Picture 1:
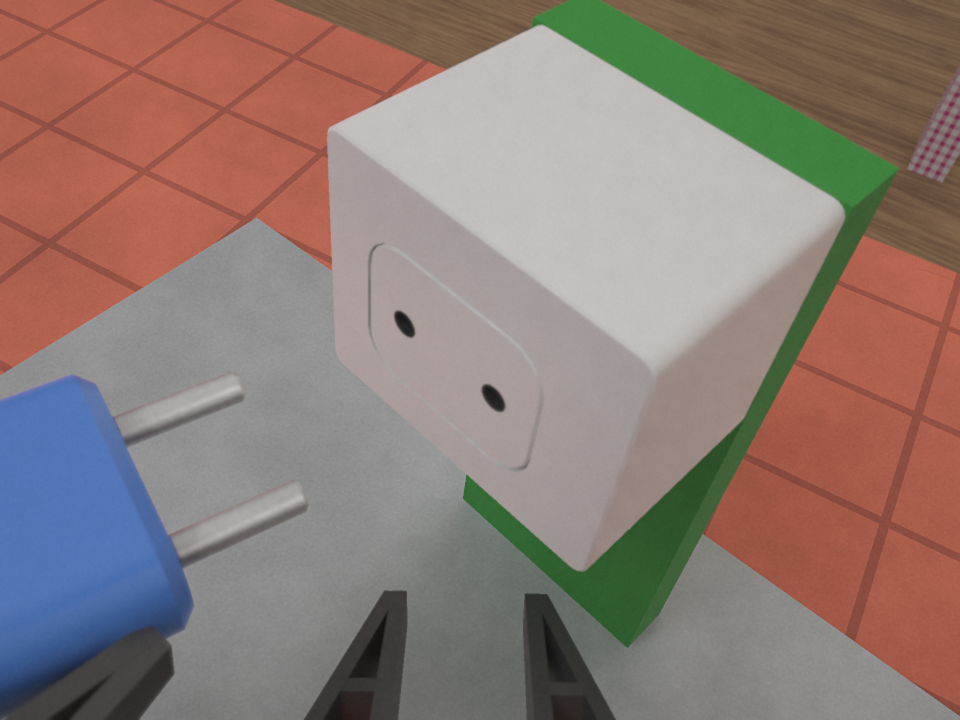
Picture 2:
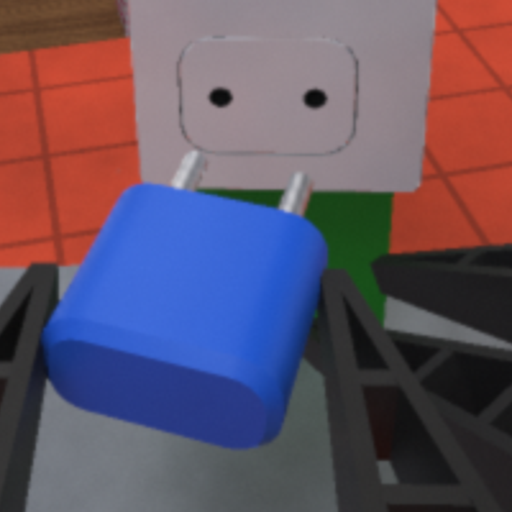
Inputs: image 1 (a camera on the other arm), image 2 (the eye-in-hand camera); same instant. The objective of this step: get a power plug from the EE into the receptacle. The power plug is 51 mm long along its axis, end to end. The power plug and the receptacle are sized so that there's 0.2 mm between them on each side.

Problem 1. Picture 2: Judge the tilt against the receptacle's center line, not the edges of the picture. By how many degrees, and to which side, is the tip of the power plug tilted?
13° to the right
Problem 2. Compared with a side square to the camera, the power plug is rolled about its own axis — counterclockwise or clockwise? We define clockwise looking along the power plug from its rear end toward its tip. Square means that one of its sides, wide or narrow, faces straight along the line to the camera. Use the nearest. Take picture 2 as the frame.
Counterclockwise
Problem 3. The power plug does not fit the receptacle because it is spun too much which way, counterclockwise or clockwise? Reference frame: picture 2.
clockwise
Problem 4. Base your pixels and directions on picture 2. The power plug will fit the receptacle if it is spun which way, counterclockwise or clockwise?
counterclockwise
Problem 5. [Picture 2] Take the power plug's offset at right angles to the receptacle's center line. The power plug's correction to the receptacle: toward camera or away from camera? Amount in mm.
Away from camera, 5.1 mm.
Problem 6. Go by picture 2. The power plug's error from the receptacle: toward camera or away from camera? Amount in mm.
Toward camera, 5.1 mm.
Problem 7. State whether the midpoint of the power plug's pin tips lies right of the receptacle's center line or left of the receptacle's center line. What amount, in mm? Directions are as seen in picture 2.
3.1 mm left
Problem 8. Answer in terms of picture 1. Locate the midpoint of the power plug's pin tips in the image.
x=270, y=437
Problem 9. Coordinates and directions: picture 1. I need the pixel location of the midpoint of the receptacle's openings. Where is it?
x=447, y=360
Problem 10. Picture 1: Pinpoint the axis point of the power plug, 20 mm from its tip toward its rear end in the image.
x=117, y=502
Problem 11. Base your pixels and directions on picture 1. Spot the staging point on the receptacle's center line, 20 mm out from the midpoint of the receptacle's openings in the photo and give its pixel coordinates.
x=344, y=433
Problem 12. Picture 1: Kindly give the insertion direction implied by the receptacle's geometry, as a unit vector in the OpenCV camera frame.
[0.70, -0.50, 0.51]
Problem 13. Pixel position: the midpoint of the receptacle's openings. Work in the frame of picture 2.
x=267, y=98
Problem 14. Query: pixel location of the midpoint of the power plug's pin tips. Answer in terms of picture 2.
x=248, y=170
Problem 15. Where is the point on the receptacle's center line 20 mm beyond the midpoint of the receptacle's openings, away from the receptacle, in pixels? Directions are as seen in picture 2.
x=266, y=159
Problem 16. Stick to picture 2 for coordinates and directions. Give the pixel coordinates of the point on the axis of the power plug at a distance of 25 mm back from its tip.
x=208, y=266
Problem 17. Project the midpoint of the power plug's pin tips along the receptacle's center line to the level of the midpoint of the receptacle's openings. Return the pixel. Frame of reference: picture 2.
x=253, y=76
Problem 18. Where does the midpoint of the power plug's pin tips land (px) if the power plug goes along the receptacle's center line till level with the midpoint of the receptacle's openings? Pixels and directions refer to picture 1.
x=436, y=325
